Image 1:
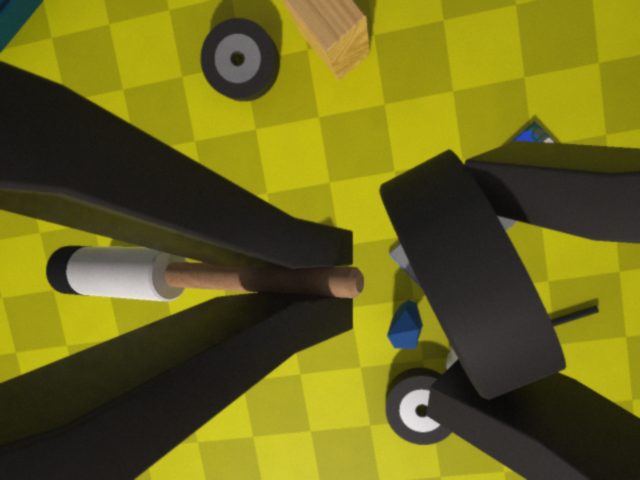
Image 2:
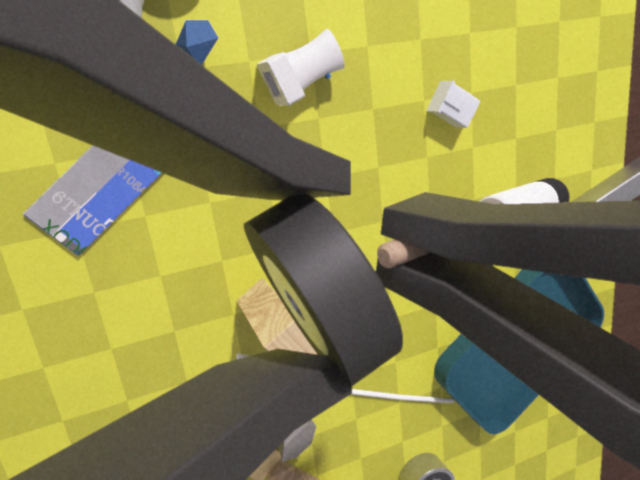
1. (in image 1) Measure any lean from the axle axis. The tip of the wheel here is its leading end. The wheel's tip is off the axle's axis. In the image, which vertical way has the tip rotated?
Down
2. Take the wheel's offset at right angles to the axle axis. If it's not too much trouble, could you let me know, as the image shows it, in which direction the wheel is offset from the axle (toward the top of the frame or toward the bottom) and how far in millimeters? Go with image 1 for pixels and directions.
Toward the bottom of the frame, 1 mm
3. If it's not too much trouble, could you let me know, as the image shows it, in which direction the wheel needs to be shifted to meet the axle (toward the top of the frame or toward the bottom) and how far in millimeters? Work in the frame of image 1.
Toward the top of the frame, 1 mm
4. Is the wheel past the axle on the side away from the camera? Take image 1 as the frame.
No
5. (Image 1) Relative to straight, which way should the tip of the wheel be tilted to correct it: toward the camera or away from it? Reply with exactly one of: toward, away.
away
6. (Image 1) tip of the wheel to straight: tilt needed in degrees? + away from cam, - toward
+13°
